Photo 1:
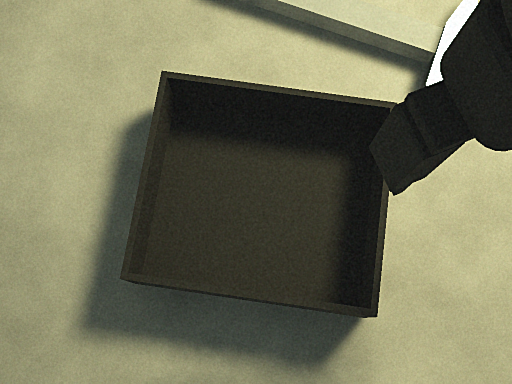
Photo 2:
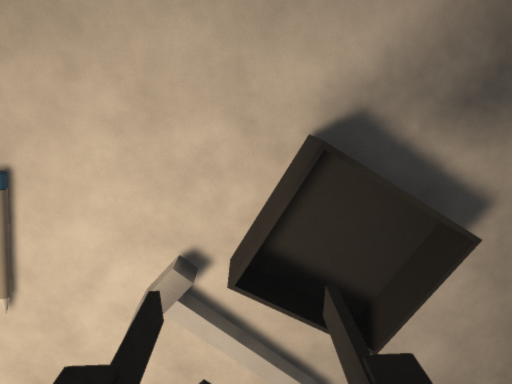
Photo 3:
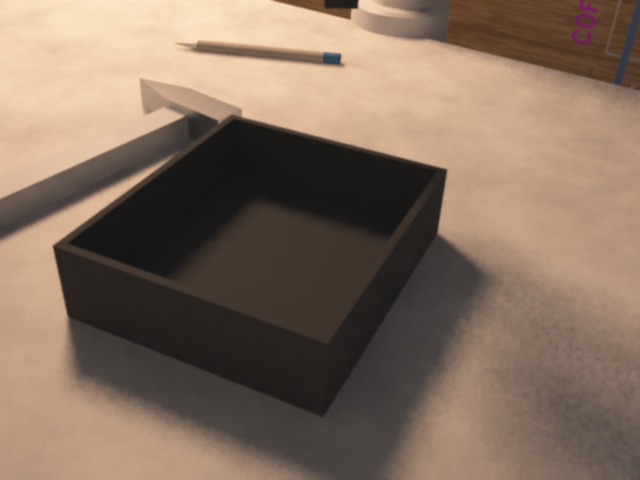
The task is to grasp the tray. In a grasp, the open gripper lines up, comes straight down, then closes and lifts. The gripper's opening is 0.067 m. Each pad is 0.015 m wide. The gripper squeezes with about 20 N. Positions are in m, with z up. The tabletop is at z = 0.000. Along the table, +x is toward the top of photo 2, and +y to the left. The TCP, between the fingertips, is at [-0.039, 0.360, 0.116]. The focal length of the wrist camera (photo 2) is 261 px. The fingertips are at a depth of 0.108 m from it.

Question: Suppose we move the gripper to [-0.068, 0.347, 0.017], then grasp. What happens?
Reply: It's held firmly, and lifts cleanly.

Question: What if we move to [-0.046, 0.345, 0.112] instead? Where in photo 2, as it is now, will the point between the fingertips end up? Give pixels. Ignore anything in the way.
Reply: [277, 306]

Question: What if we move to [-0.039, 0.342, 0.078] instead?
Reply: [276, 252]
